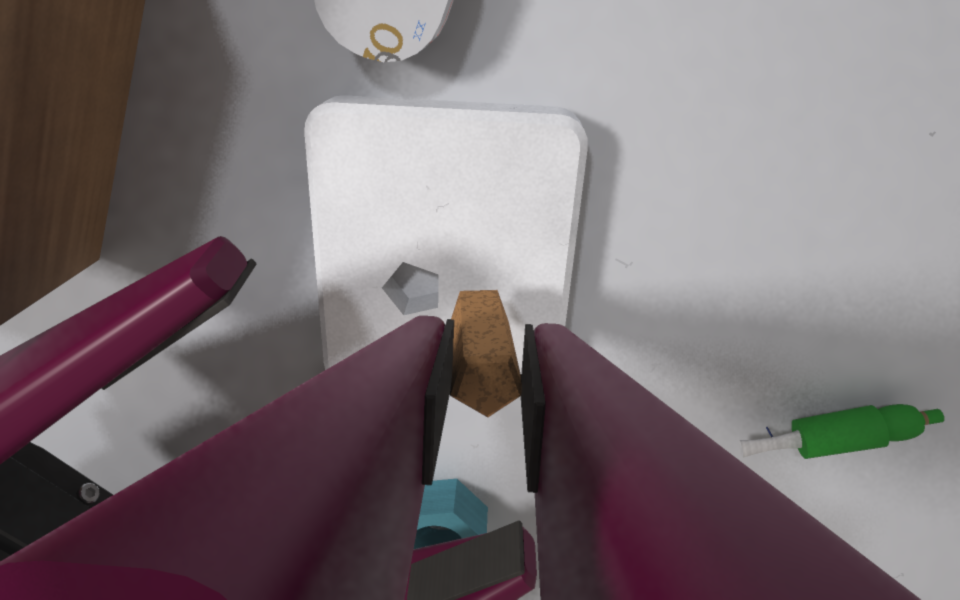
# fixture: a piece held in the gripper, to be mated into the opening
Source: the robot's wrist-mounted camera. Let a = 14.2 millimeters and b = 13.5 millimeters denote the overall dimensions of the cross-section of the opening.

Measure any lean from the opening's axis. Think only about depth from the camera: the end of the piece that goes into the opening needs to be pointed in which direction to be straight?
Toward the camera

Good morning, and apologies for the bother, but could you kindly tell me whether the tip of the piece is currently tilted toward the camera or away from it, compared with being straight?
Away

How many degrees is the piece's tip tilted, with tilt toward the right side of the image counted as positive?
-4°

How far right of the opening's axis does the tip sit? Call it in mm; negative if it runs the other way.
16

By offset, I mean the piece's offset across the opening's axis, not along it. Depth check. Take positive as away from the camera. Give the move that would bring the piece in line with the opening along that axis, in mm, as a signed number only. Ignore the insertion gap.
+4

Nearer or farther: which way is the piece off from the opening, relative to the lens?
Nearer

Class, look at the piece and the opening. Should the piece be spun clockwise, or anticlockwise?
clockwise

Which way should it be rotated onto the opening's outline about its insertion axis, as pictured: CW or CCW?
CW
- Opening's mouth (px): [412, 289]
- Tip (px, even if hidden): [478, 312]
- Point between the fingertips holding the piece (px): [487, 355]
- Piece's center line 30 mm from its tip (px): [487, 384]
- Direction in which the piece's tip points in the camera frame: [-0.04, -0.38, 0.93]
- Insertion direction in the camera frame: [0.05, -0.45, 0.89]

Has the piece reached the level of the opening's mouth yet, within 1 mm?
No
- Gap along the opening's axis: 12 mm
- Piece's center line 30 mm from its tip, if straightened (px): [470, 395]
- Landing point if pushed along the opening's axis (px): [481, 287]
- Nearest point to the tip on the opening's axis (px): [405, 314]
